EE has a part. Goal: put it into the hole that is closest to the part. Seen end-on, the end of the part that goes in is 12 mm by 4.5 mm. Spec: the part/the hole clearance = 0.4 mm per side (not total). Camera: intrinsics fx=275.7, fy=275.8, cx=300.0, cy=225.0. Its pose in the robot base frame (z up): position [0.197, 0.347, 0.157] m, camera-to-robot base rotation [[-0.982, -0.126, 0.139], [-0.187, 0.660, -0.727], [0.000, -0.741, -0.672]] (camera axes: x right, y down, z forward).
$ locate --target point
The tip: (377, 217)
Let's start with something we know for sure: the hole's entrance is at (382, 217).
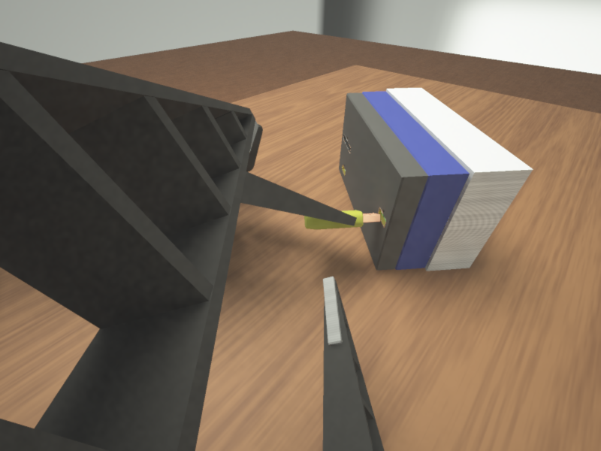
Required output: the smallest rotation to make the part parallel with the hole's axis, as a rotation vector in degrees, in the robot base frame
[0, 0, 0]
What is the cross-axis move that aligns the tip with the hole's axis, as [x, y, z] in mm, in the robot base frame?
[-0.8, 2.8, 2.4]
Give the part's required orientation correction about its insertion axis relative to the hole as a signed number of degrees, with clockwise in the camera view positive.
35°
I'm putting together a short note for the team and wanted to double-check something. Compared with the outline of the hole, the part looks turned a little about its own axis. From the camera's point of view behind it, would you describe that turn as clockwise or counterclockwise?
Counterclockwise
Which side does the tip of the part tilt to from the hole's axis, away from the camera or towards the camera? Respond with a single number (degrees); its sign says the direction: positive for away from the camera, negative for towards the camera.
0
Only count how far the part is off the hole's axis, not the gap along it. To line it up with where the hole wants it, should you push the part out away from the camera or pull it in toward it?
Pull in
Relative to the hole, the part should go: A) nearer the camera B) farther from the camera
A
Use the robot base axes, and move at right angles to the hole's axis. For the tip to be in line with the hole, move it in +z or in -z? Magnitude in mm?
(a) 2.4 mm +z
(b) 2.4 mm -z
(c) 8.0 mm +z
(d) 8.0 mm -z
a
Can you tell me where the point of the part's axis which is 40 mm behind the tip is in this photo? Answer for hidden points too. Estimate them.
(317, 220)
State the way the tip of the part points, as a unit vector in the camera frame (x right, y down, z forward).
[1.00, -0.06, 0.07]
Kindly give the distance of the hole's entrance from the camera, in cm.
18.6 cm
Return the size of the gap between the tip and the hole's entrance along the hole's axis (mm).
1.8 mm
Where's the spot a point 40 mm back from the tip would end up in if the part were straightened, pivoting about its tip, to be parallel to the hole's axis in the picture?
(317, 220)
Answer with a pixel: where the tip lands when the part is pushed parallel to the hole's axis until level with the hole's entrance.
(379, 217)
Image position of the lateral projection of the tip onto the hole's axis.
(379, 217)
